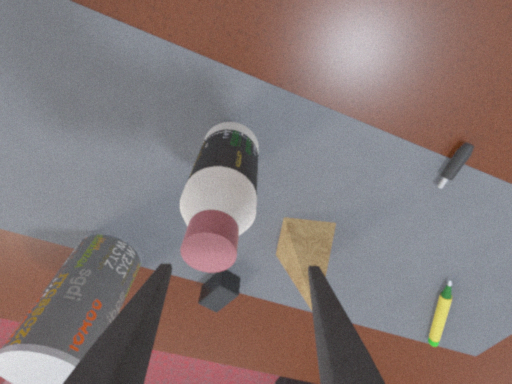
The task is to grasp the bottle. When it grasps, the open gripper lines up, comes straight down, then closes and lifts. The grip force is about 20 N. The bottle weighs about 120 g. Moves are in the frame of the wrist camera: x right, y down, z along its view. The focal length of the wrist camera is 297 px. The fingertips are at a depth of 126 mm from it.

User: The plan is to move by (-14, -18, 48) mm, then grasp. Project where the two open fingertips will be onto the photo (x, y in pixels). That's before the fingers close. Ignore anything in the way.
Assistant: (170, 215) and (268, 215)

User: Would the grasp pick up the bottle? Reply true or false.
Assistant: true

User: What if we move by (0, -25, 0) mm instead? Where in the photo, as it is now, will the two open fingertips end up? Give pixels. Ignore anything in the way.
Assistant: (171, 207) and (308, 208)

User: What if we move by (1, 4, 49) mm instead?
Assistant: (196, 252) and (294, 253)

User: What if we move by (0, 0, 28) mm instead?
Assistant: (186, 253) and (298, 254)

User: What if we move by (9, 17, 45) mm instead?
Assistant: (209, 277) and (309, 278)

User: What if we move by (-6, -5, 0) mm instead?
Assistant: (156, 254) and (292, 256)

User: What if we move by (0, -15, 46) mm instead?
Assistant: (194, 221) and (294, 222)

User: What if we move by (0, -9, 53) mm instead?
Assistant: (196, 229) and (292, 230)

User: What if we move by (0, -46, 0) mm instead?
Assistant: (171, 159) and (308, 159)
